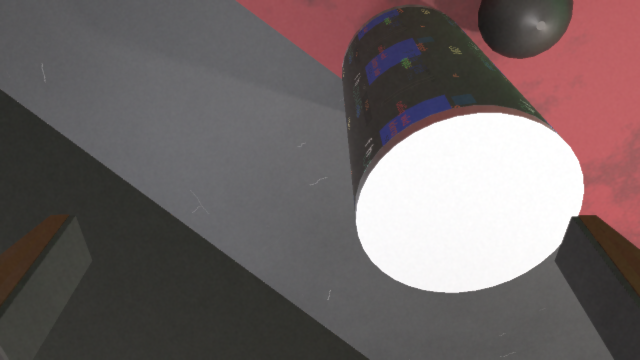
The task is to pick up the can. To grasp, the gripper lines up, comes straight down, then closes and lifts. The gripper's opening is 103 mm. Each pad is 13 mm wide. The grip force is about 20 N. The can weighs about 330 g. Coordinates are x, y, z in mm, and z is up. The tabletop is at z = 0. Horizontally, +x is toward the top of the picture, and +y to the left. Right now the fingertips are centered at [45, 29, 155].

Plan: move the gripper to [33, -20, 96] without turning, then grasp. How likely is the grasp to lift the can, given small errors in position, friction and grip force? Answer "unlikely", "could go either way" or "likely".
likely
